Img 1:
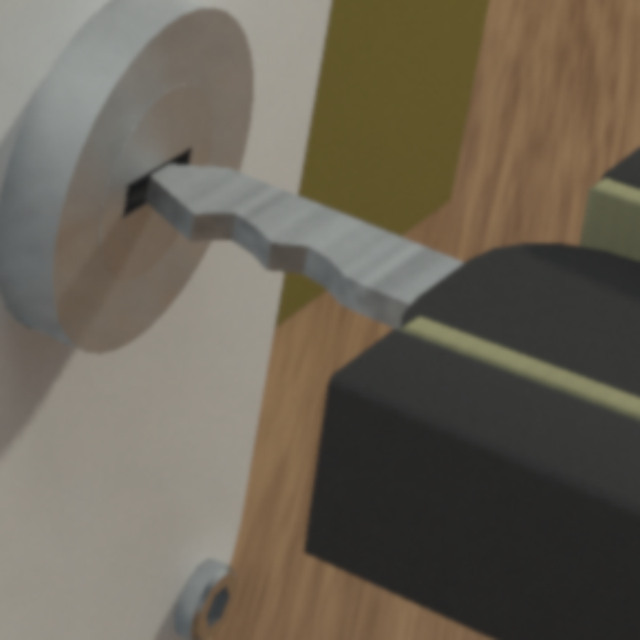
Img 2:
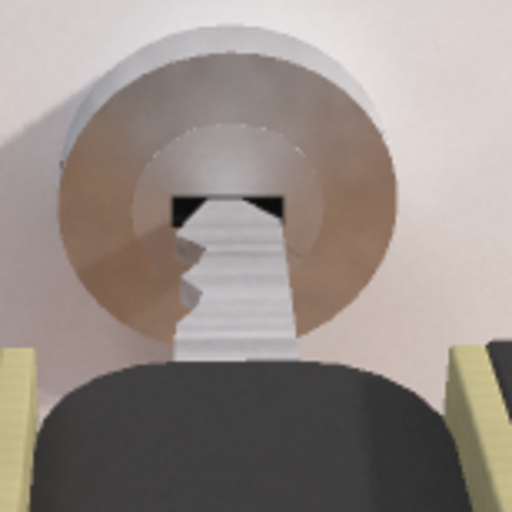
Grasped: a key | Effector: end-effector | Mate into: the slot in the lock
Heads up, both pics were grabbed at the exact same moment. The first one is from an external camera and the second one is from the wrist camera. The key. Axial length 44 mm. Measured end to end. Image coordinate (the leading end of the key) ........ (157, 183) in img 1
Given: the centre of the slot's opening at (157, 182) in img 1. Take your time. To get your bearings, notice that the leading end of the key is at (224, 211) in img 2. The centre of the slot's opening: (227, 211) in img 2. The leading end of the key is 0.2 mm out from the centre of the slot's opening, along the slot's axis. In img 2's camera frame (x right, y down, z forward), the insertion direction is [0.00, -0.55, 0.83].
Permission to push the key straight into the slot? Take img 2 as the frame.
Yes. It's lined up and straight, so slide it straight in.
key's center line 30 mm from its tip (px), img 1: (574, 354)
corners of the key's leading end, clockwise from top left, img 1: (150, 175), (168, 164), (164, 191), (146, 202)
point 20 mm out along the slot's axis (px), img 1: (429, 292)
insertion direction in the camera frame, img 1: [-0.82, -0.33, 0.47]
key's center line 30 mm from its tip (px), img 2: (245, 477)
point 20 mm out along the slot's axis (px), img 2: (242, 373)
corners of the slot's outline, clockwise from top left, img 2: (170, 195), (284, 194), (283, 225), (170, 226)
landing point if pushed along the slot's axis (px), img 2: (224, 210)
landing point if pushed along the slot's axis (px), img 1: (155, 182)
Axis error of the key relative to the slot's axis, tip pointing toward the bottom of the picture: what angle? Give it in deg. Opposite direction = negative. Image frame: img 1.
-0.1
